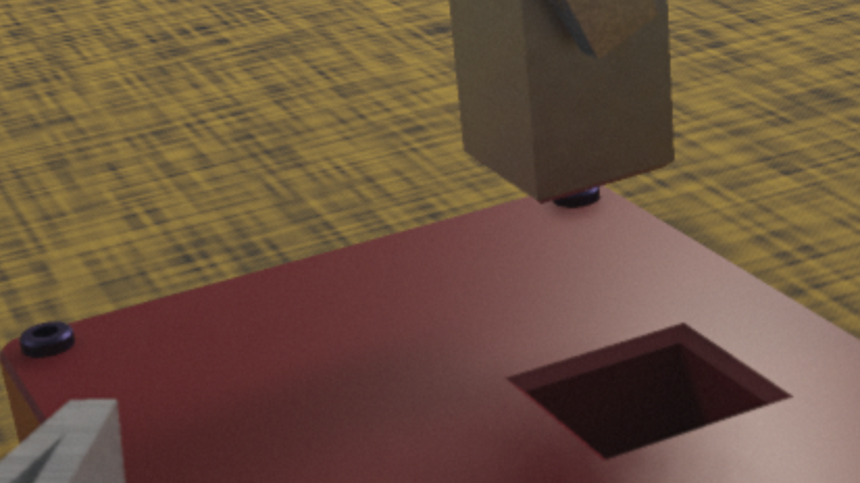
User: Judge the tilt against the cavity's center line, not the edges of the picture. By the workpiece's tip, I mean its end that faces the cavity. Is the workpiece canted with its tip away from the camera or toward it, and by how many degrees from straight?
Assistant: Tip away from the camera, 2°
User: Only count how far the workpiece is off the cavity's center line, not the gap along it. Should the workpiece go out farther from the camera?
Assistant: No
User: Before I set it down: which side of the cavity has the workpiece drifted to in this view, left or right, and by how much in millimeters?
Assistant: Left, 6.1 millimeters
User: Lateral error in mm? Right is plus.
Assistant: -6.1 mm
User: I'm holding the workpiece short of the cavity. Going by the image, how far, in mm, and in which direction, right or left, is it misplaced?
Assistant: 6.1 mm, left
